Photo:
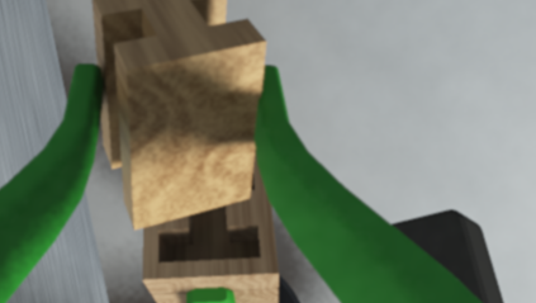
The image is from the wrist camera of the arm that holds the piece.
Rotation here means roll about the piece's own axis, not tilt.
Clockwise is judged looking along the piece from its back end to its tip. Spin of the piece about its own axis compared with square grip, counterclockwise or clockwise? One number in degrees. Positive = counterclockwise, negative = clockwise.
20
